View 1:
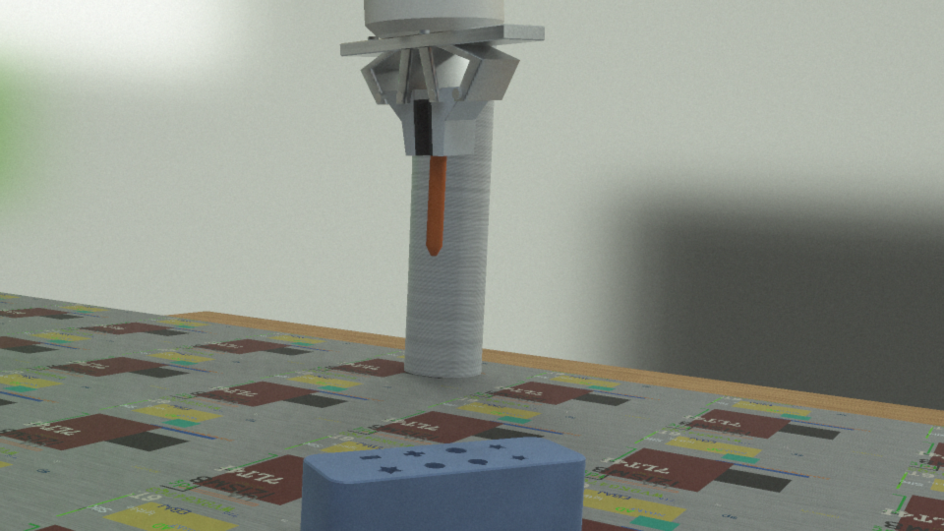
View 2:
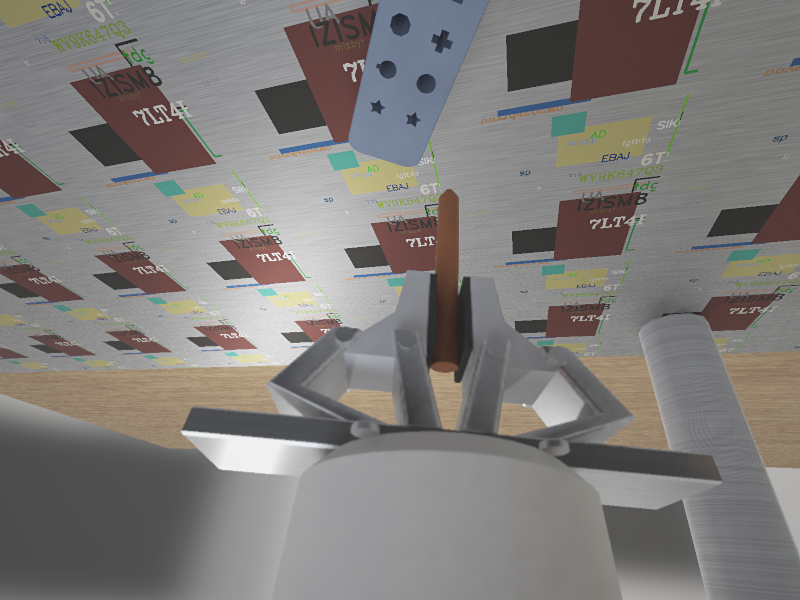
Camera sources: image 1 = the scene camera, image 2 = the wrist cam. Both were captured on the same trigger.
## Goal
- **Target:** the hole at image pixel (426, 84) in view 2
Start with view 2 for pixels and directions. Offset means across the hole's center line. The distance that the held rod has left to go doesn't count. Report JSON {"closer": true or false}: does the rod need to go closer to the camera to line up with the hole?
{"closer": false}
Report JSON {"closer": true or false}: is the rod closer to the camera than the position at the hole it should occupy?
{"closer": true}
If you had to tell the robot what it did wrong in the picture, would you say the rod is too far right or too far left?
I'd say it's too far right.
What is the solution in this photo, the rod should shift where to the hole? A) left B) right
A
